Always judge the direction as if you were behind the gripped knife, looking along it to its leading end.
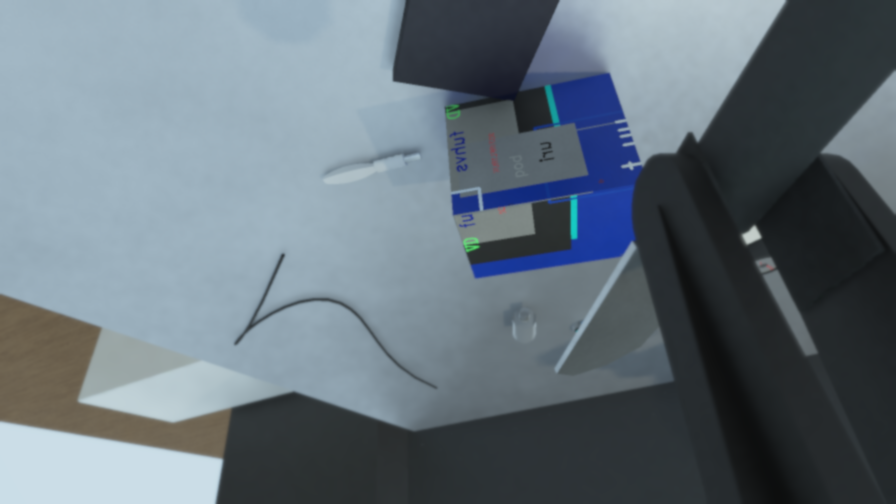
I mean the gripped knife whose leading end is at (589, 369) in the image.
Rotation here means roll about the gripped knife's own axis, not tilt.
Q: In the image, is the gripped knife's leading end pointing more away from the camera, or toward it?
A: away

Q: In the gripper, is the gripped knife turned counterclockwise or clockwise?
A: counterclockwise
